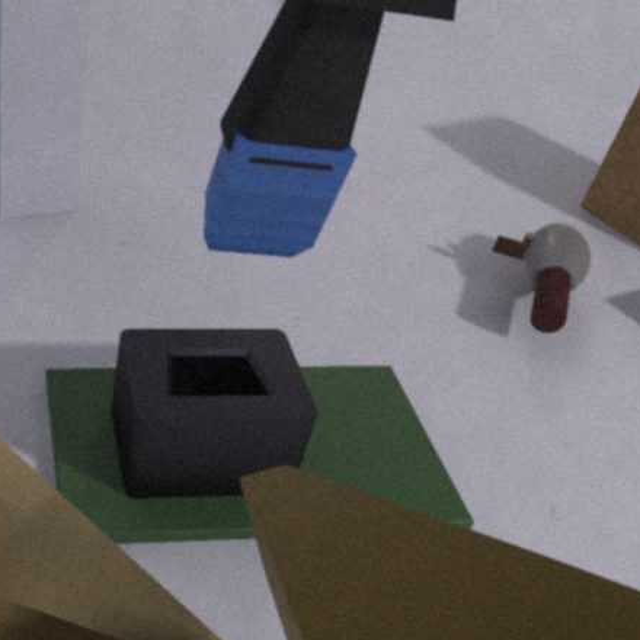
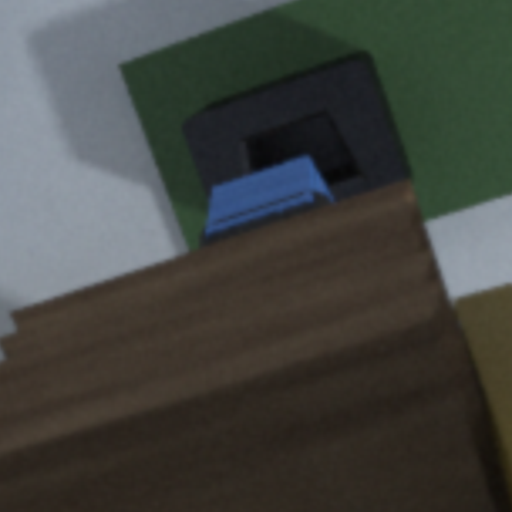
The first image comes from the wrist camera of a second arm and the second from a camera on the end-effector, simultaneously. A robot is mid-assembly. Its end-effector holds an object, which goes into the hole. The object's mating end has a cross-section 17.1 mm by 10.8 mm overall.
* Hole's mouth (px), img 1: [215, 371]
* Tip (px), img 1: [245, 235]
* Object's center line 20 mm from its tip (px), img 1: [289, 123]
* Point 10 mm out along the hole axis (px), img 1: [225, 326]
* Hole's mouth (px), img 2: [296, 162]
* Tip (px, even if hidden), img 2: [273, 199]
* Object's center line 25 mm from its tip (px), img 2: [273, 272]
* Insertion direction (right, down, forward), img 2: [0.12, -0.25, 0.96]
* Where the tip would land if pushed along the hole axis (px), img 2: [296, 162]
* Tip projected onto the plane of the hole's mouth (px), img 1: [215, 371]
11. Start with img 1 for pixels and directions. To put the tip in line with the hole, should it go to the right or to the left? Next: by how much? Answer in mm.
0.0 mm
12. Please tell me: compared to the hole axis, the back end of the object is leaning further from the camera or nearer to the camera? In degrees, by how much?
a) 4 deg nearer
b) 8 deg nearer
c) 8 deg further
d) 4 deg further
b
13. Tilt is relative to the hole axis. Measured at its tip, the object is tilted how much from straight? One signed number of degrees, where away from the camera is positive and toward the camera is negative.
+8°
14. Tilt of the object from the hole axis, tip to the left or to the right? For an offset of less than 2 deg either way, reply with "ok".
Left
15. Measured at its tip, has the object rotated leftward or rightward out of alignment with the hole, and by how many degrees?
Leftward, 7°
